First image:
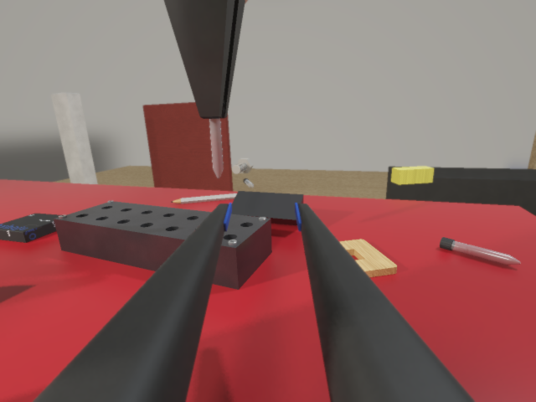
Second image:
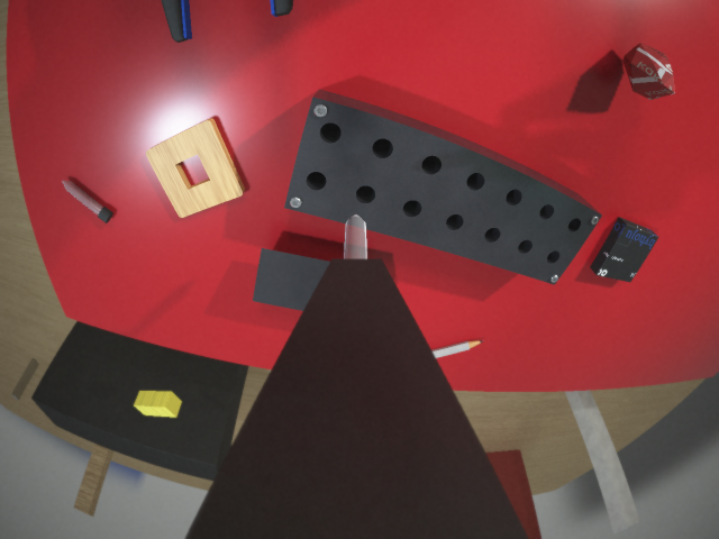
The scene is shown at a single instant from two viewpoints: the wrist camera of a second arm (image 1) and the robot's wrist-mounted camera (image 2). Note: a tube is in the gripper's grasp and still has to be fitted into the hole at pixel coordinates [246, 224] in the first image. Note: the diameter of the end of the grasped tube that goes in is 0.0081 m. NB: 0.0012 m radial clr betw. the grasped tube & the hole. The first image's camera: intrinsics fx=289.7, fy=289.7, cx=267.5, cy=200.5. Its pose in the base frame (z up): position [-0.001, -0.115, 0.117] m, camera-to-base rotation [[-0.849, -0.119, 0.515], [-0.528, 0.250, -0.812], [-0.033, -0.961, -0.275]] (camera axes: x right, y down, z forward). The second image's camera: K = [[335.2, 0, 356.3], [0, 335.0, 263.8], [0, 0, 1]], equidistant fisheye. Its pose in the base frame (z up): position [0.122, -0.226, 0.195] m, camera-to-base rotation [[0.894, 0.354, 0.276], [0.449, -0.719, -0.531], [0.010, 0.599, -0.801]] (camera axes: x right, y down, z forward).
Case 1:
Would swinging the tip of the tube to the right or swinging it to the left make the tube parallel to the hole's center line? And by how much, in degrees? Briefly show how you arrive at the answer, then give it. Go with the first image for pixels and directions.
Tip at [218, 177]
30 mm back along its center line: [216, 139]
If it were straight, that would be at [215, 139]
The difference has a component of 0.5 px to the right
At about 1.32 px/mm, that's 0.5 / 1.32 = 0.4 mm
Its rear end leans asin(0.4 / 30) = 1° that way, so its tip points to the left
Final answer: 1° right
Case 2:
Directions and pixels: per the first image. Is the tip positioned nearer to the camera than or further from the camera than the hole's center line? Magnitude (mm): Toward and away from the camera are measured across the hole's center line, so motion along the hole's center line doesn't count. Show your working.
The first image: tip at [218, 177], hole at [246, 224]
The second image: tip at [355, 216], hole at [316, 181]
Let g be the gap along the axis, d the offset away from the first image's camera, and s the offset to the right in the first image
s ≈ -19.8 mm
In the first image it looks 38.5 mm out along the axis: 0.94 g + 0.35 d + 0.02 s = 38.5
In the second image it looks 10.4 mm out along the axis: 0.4 g + 0.8 d + 0.45 s = 10.4
Solving: g = 39.8 mm, d = 4.2 mm
Final answer: 4.2 mm further
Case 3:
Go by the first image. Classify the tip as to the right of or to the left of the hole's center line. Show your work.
Tip at [218, 177], hole at [246, 224]
Gap along the axis ≈ 39.8 mm
Pushed straight in, it lands at [222, 224]
Its miss has a component of 24.1 px to the left
Scale that way ≈ 1.22 px/mm
Offset = 24.1 / 1.22 = 19.8 mm
Final answer: Left
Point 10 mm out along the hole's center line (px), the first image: [246, 213]
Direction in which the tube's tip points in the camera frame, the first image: [0.02, 0.96, 0.27]
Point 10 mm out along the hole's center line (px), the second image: [314, 188]
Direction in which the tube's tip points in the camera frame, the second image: [0.00, -0.61, 0.79]
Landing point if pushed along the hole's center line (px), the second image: [355, 180]
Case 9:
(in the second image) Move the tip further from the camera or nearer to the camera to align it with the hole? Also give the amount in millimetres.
3.0 mm further
